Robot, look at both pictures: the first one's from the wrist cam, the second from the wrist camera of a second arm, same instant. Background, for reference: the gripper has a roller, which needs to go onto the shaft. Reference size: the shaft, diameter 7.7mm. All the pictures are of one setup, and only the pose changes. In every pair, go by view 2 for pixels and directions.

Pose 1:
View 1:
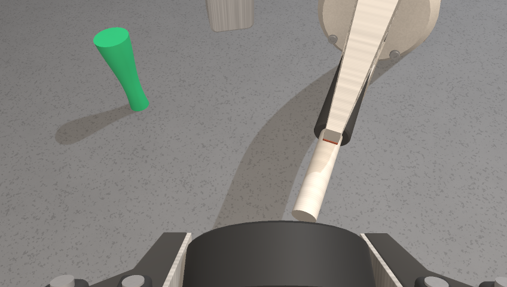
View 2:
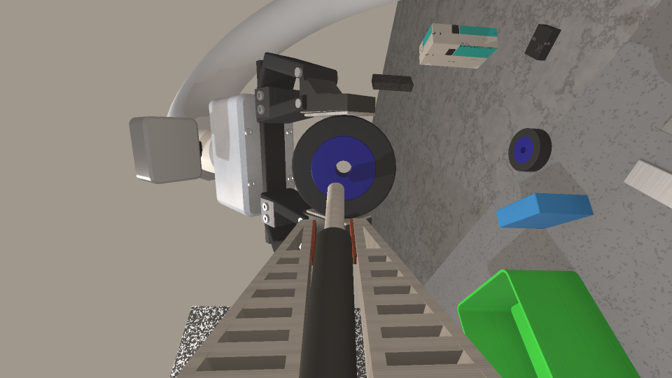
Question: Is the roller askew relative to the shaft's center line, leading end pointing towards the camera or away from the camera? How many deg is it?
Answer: 21.8° towards

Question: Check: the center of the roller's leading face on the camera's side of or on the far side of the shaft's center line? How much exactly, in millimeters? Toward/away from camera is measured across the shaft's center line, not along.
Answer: 4 mm to the camera's side

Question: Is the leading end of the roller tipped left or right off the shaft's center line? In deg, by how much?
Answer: 1.8° left

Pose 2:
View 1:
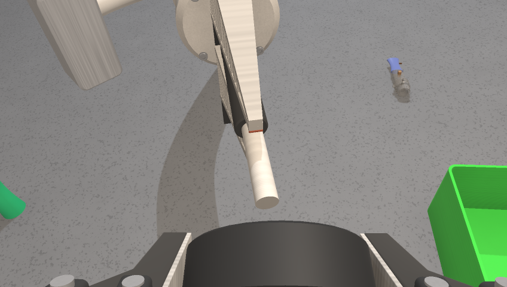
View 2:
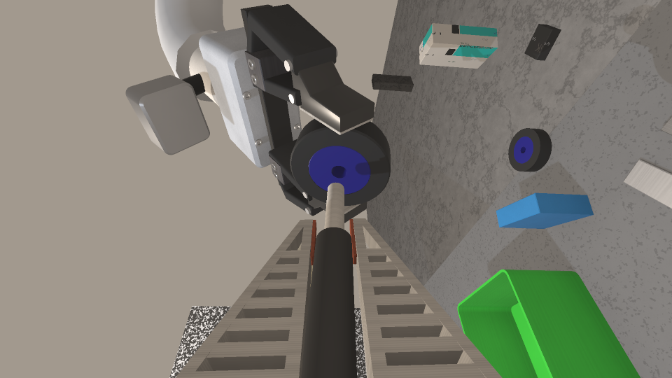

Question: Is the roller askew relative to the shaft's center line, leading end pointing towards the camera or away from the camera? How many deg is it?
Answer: 9.6° away

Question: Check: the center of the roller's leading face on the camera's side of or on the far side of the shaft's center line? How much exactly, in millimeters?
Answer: 0 mm

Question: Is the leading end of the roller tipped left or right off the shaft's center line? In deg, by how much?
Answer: 6.4° left

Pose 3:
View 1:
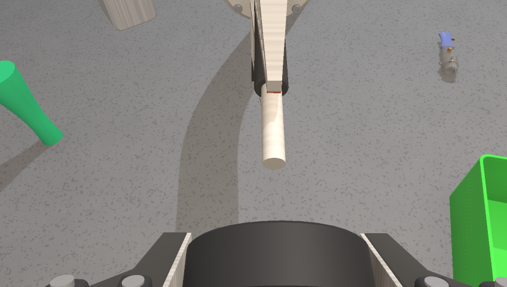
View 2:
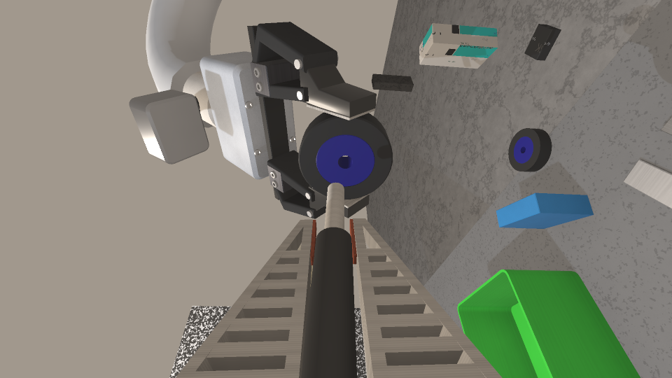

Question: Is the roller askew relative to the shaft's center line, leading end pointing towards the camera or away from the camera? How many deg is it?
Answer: 0.0°

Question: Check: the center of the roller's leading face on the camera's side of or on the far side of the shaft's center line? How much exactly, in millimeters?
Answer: 0 mm

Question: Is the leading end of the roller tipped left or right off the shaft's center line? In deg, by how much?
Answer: 0.0°

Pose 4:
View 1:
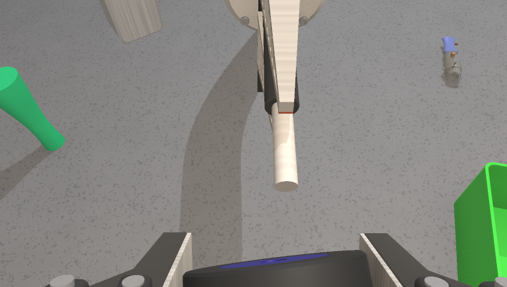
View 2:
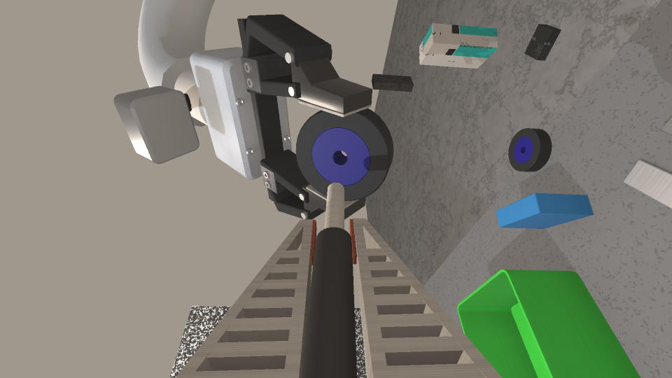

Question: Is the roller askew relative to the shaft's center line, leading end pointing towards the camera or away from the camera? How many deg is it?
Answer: 6.8° towards

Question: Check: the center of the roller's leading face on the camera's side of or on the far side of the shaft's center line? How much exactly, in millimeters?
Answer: 5 mm to the camera's side

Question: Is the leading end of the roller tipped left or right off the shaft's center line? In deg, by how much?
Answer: 17.0° left

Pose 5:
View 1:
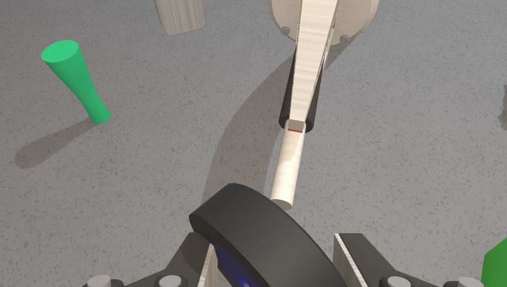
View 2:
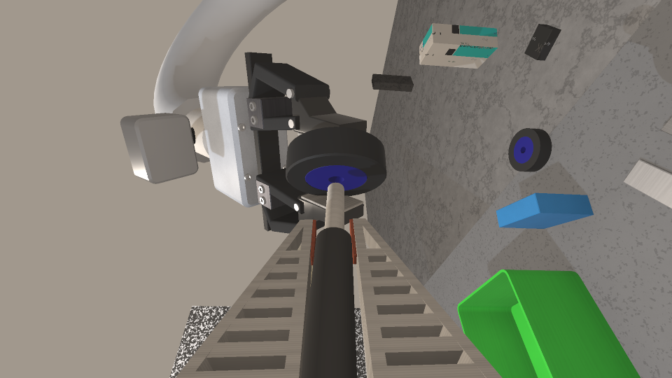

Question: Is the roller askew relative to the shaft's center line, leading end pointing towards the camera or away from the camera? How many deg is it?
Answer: 33.5° away

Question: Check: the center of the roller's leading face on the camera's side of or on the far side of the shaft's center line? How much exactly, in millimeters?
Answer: 4 mm to the far side

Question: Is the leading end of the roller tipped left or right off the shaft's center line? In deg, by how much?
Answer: 2.5° right

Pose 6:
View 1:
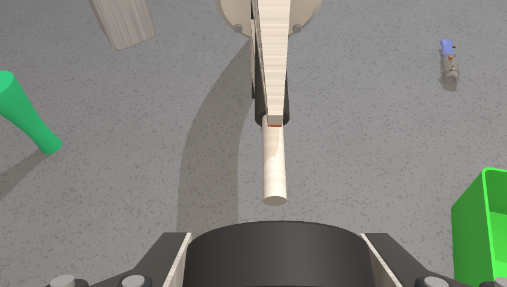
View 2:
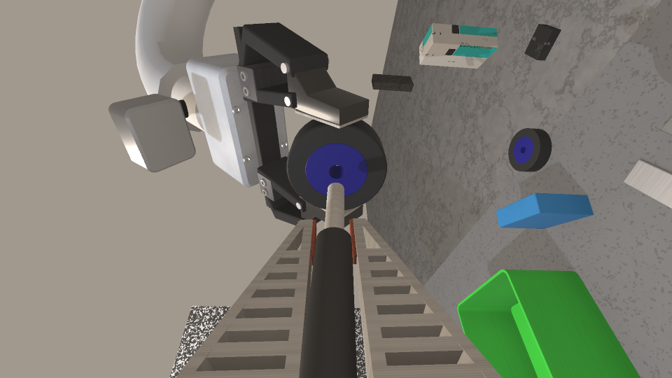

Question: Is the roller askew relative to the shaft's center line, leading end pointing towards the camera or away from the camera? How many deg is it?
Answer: 0.0°

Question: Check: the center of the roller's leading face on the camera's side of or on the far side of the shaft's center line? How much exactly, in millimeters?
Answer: 0 mm

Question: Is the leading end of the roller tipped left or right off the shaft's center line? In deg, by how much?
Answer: 0.0°
